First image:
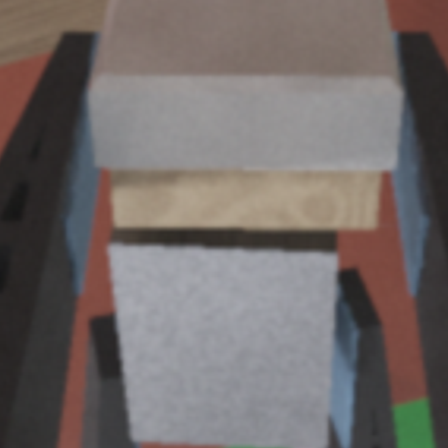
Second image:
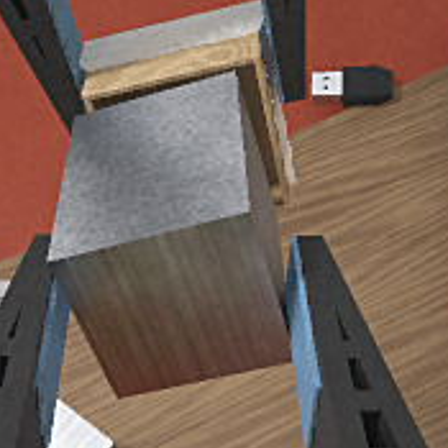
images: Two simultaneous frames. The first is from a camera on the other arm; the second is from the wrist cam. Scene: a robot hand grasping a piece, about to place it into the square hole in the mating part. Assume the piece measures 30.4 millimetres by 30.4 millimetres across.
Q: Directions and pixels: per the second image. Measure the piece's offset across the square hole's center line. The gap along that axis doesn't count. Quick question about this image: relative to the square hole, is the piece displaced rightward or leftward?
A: It's displaced leftward.
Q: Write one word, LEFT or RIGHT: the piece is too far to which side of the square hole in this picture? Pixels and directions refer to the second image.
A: LEFT
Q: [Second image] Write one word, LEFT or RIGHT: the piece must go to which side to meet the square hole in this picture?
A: RIGHT
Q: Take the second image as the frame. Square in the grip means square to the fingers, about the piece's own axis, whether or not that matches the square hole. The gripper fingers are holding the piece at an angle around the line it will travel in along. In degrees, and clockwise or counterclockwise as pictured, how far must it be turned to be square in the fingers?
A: 17 degrees, clockwise
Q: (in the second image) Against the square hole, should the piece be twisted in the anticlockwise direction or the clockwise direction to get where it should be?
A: clockwise
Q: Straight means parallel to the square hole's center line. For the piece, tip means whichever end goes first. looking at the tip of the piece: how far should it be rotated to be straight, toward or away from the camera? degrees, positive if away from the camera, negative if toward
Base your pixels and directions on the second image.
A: +2°
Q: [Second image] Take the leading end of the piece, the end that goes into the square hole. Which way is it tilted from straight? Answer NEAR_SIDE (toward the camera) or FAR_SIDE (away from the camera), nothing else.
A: NEAR_SIDE
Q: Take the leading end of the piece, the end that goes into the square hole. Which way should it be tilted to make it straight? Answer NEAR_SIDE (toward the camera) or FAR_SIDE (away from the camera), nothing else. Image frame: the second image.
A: FAR_SIDE
